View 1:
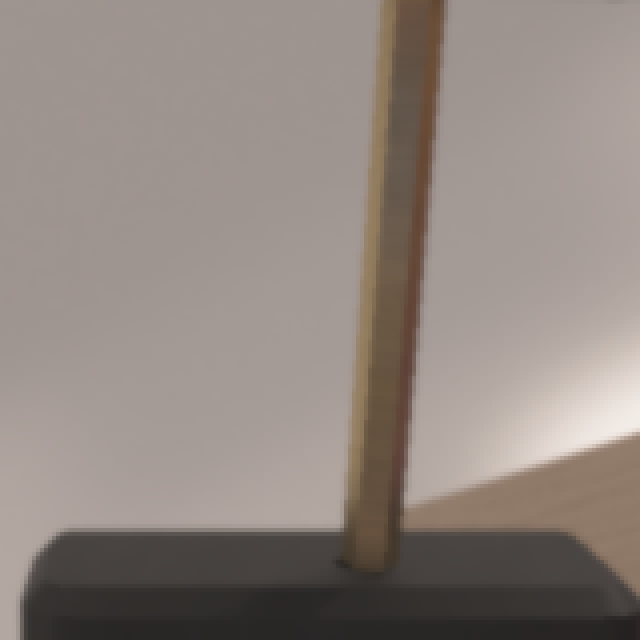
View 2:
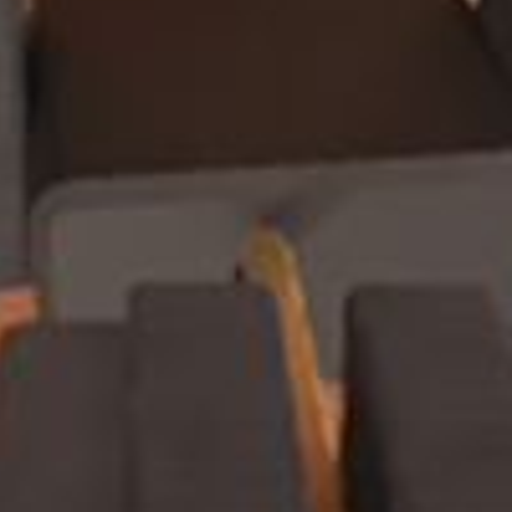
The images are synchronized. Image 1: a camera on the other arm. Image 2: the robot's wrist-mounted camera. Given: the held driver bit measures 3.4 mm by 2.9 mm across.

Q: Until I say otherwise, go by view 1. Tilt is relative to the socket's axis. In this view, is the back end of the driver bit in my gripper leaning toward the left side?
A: No
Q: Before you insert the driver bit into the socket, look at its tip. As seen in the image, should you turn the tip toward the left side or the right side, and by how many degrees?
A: The right side, 3 degrees
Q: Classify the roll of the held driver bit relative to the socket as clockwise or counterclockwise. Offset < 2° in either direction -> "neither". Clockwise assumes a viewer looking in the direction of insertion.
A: Clockwise
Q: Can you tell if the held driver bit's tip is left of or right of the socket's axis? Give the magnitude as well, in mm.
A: 0.3 mm right
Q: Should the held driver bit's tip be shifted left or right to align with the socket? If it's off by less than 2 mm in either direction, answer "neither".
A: neither
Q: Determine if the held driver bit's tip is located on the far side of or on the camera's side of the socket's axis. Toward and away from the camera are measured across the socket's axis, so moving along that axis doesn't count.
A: Camera's side
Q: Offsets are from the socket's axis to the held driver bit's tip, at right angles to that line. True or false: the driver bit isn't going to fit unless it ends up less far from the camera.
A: False
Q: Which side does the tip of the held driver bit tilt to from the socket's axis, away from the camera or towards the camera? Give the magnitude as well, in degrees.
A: 11° away
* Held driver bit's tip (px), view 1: x=369, y=563
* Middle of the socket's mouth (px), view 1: x=364, y=561
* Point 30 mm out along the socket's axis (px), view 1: x=372, y=49
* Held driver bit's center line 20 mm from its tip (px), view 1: x=395, y=228
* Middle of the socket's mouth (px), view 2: x=264, y=272
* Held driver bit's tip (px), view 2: x=264, y=247
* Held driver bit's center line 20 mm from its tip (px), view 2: x=286, y=362
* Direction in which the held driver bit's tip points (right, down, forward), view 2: [-0.01, -0.14, 0.99]
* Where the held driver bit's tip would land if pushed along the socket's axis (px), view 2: x=263, y=243
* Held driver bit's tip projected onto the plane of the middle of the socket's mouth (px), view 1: x=369, y=570
